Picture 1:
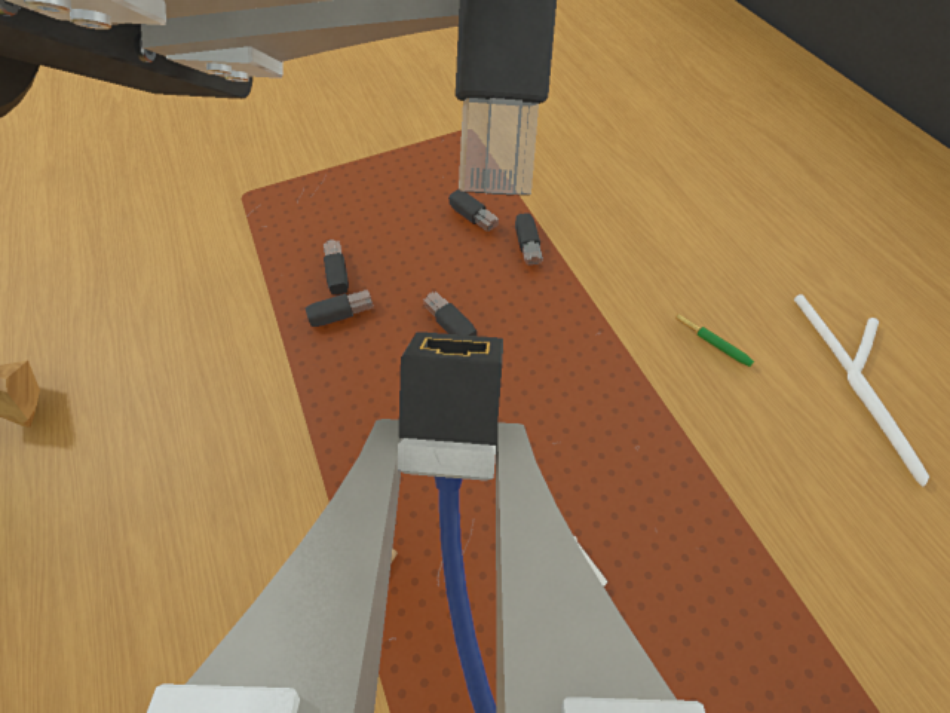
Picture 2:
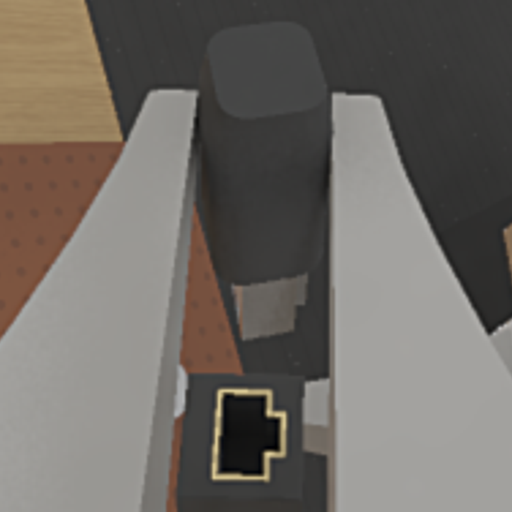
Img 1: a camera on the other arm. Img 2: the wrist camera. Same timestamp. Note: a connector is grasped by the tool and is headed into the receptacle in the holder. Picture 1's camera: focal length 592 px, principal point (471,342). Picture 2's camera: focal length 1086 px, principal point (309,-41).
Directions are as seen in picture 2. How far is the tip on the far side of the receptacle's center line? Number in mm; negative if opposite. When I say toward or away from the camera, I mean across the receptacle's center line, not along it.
5.2
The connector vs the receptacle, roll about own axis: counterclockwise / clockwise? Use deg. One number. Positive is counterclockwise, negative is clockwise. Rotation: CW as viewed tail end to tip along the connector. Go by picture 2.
13
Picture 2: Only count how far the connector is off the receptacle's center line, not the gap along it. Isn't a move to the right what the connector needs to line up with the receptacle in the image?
No
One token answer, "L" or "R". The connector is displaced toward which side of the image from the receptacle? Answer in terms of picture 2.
R
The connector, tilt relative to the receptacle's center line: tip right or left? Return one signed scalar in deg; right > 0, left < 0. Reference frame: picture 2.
-1
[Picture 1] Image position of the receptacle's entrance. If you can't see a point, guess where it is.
(455,345)
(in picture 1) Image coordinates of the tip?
(494,192)
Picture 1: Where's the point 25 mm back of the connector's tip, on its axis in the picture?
(504,34)
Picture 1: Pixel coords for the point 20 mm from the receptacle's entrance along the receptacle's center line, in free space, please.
(461,240)
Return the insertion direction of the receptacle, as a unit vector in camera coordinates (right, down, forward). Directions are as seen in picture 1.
[-0.06, 0.96, 0.27]
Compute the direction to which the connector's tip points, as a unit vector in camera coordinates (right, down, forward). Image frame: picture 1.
[-0.06, 0.96, 0.28]
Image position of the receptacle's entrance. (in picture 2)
(242,433)
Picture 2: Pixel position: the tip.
(259,295)
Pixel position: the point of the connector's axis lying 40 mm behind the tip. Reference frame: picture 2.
(265,96)
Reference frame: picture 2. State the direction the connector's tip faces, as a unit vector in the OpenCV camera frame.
[-0.05, 0.73, 0.68]
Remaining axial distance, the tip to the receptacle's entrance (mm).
28.9 mm
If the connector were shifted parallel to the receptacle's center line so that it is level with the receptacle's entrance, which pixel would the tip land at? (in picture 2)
(259,397)
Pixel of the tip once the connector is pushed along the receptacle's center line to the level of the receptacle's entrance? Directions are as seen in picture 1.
(483,351)
